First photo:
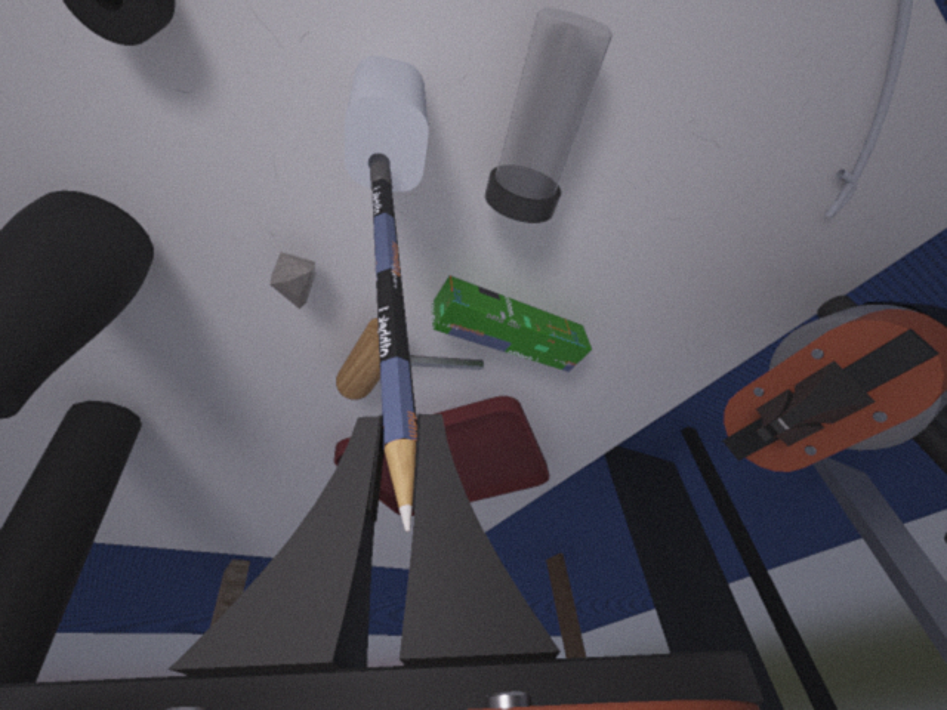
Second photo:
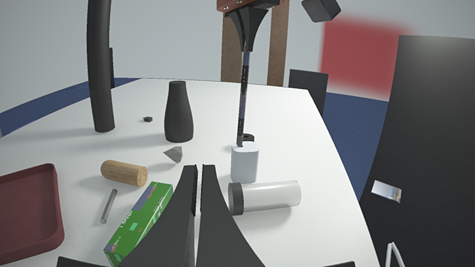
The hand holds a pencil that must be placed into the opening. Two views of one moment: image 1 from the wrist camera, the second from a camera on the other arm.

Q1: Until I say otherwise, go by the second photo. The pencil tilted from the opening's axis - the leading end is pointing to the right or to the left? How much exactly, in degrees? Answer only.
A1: Left, 1 deg
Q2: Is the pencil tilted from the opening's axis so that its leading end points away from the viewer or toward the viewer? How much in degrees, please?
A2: Away, 4 deg
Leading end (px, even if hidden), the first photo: (380, 170)
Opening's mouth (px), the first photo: (379, 164)
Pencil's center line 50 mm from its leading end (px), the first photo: (386, 249)
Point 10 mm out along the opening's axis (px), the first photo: (378, 177)
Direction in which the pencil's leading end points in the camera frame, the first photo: [-0.17, -0.74, 0.65]
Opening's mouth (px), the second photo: (240, 146)
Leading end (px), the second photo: (239, 144)
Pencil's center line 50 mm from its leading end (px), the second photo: (242, 105)
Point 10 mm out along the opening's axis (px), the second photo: (240, 138)
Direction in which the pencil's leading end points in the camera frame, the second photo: [-0.07, 0.89, 0.45]
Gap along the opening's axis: 2 mm
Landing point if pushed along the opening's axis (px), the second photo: (239, 146)
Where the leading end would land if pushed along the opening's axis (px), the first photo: (380, 167)
